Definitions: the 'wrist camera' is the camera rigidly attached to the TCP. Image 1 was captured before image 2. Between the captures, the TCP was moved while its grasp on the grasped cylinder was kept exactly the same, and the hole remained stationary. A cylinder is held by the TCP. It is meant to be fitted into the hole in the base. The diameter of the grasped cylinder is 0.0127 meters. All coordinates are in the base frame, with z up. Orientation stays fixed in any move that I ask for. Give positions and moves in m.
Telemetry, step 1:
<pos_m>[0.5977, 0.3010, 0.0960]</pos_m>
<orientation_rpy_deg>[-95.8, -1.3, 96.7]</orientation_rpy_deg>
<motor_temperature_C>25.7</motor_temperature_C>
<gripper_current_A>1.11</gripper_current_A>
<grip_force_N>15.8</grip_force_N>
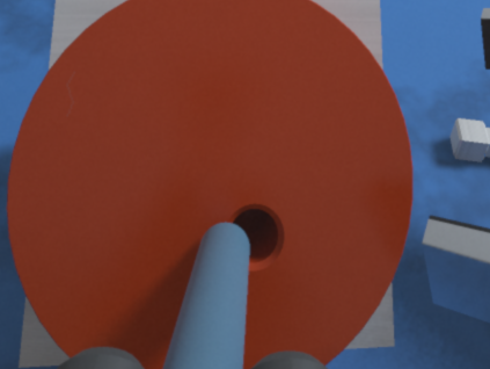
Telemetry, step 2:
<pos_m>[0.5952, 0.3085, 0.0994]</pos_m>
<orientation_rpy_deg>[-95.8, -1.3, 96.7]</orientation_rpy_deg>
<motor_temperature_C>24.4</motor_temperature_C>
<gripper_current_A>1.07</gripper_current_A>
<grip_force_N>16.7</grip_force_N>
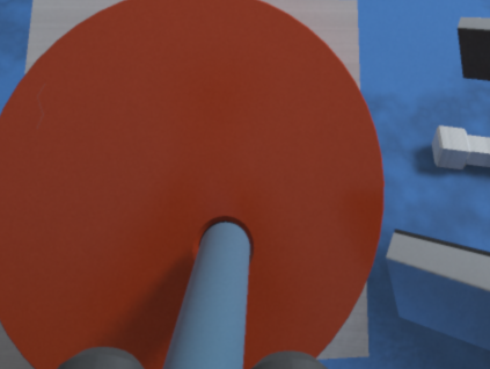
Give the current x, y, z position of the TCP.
[0.5952, 0.3085, 0.0994]

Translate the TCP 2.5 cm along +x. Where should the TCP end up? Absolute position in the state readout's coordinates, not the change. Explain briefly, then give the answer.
Now at [0.5952, 0.3085, 0.0994]
Move by [0.0250, 0.0000, 0.0000]
x: 0.5952 + 0.0250 = 0.6202
y: 0.3085 + 0.0000 = 0.3085
z: 0.0994 + 0.0000 = 0.0994
Answer: [0.6202, 0.3085, 0.0994]

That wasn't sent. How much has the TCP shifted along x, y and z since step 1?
[-0.0025, 0.0075, 0.0034]
